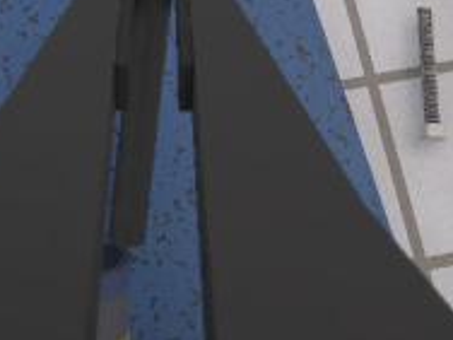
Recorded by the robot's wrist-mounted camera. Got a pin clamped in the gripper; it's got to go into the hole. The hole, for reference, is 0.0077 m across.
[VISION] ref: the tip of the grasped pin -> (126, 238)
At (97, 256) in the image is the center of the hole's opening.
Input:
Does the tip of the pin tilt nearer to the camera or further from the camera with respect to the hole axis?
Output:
Nearer

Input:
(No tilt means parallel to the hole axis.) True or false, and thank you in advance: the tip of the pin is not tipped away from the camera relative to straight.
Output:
True

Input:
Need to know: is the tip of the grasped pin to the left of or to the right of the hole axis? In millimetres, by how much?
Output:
4.5 mm right

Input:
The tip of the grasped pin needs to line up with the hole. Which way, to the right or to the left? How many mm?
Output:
4.5 mm left

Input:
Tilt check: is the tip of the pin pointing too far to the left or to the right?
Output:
left

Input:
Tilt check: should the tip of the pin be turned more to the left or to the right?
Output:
right

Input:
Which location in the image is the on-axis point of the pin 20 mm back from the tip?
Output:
(140, 112)

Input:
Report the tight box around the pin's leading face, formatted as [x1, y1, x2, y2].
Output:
[107, 229, 145, 247]

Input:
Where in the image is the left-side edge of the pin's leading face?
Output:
(107, 236)

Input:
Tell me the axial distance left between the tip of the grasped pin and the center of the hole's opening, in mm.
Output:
2.5

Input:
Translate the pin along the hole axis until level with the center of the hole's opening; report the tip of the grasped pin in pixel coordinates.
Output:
(126, 252)

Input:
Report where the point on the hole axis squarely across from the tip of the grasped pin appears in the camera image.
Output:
(97, 242)

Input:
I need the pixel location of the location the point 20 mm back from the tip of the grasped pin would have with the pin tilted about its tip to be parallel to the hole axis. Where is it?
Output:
(125, 118)
